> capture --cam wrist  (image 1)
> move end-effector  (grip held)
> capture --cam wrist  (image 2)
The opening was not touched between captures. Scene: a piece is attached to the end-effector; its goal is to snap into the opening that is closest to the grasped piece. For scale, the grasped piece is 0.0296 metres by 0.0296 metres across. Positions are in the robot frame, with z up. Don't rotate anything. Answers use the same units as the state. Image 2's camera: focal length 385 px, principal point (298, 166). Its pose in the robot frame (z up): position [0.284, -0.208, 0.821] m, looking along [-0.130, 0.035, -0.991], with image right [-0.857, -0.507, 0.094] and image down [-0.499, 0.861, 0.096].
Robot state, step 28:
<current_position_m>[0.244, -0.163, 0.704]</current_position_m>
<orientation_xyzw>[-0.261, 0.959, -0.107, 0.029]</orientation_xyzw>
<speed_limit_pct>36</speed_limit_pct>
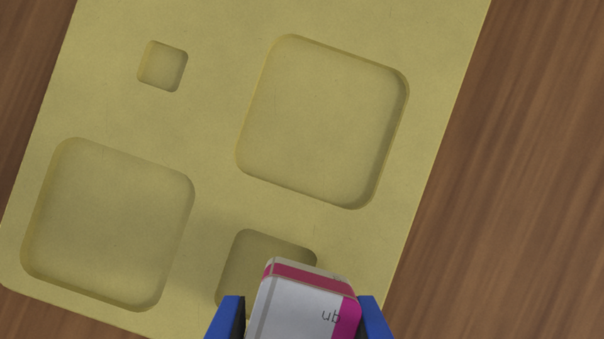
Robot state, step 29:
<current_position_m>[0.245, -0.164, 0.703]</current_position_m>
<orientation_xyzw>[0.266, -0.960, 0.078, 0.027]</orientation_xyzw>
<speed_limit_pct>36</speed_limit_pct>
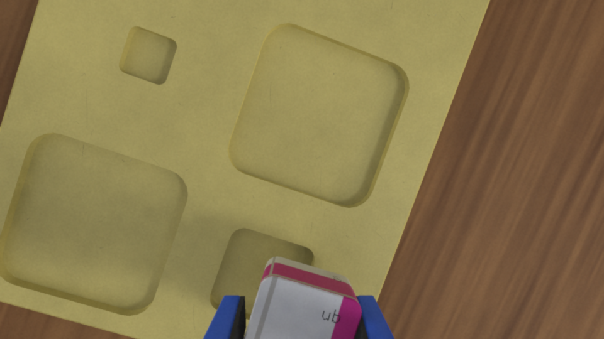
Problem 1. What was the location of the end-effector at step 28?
[0.244, -0.163, 0.704]

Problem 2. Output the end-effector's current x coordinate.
0.245

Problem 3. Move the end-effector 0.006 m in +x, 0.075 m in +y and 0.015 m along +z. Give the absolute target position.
[0.251, -0.089, 0.718]
